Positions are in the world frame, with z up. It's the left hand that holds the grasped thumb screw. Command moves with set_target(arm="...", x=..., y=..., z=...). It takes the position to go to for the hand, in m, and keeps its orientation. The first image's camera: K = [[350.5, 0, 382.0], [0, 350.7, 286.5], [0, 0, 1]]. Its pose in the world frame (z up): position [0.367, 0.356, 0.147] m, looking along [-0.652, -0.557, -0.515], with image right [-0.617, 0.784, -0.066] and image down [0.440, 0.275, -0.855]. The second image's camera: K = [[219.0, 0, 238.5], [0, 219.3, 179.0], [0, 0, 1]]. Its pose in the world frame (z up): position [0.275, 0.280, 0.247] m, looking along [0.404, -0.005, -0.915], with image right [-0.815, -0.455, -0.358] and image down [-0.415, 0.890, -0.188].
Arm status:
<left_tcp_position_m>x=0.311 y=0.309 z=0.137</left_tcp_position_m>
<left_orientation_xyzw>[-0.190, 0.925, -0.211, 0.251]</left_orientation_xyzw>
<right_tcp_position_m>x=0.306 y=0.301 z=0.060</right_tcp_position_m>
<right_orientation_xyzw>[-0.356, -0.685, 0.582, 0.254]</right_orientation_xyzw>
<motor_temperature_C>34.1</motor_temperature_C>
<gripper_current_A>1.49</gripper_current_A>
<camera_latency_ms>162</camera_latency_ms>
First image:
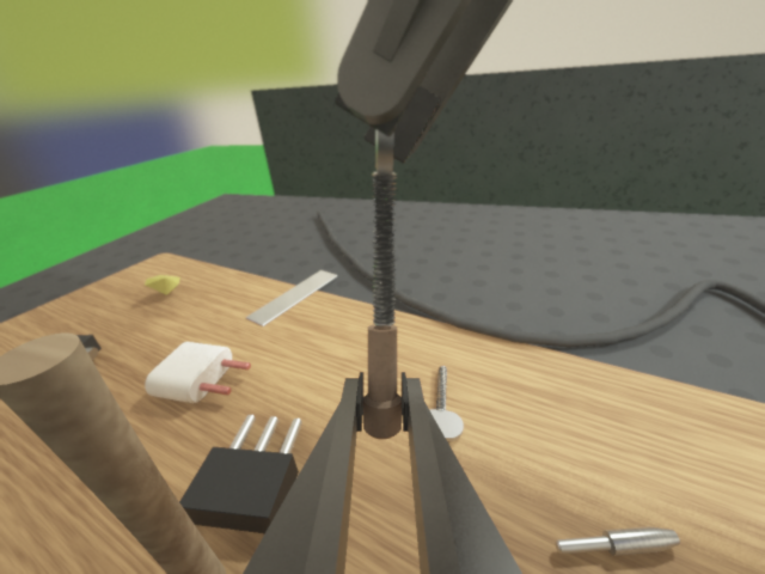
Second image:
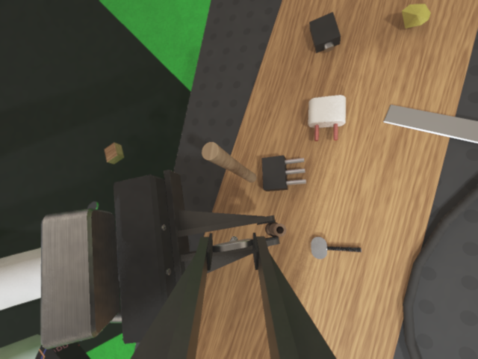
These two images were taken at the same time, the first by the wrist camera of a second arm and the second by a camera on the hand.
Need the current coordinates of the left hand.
x=0.311 y=0.309 z=0.137
